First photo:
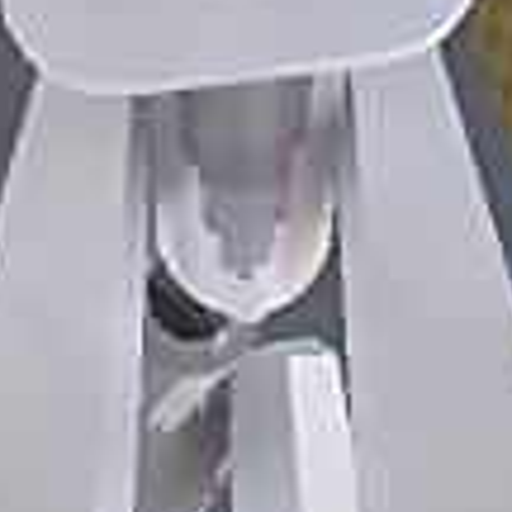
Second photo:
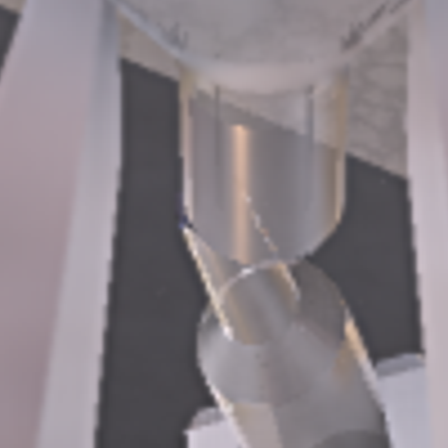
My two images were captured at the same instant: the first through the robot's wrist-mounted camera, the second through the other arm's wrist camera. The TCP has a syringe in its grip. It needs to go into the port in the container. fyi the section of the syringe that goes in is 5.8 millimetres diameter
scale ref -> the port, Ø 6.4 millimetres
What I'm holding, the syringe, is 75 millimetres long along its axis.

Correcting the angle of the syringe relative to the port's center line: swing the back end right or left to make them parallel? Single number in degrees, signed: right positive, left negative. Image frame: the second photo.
-16
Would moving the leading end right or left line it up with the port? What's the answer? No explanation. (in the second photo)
right
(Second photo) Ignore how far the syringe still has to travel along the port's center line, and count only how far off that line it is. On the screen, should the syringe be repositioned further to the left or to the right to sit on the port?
It should be repositioned further to the right.
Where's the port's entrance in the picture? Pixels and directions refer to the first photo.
(191, 292)
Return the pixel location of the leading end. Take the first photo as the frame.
(245, 287)
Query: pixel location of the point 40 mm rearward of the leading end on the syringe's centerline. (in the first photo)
(242, 86)
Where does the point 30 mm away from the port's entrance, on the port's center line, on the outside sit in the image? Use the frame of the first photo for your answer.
(316, 142)
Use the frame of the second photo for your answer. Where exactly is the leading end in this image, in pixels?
(208, 199)
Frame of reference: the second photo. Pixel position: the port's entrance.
(264, 192)
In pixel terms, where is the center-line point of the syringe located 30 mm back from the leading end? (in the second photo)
(322, 437)
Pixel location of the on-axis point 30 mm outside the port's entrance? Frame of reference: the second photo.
(264, 439)
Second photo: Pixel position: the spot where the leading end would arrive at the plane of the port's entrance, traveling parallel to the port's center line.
(208, 192)
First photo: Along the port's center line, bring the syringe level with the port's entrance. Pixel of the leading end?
(242, 290)
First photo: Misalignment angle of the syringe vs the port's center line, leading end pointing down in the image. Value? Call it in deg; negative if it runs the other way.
-2
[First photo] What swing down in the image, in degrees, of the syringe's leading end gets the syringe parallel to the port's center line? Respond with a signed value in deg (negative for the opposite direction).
+2
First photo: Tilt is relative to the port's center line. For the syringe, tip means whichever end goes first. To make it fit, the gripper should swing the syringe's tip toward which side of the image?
Left
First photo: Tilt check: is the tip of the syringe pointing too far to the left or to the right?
right
